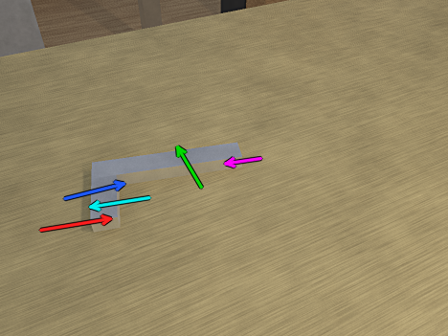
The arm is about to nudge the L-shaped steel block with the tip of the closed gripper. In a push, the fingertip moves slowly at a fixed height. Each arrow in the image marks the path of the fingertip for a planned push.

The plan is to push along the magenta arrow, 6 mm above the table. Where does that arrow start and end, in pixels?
From [260, 158] to [226, 163]

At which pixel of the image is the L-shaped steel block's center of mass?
[153, 174]

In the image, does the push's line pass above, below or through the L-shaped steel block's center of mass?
Through it

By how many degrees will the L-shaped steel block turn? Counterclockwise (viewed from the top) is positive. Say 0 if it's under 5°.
0
